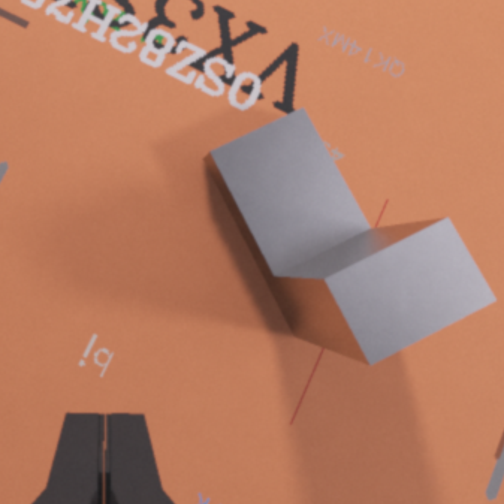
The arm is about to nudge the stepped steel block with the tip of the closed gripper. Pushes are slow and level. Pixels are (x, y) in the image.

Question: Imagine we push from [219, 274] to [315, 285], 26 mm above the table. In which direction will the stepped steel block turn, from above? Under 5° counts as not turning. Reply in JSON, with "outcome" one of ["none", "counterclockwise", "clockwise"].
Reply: {"outcome": "counterclockwise"}
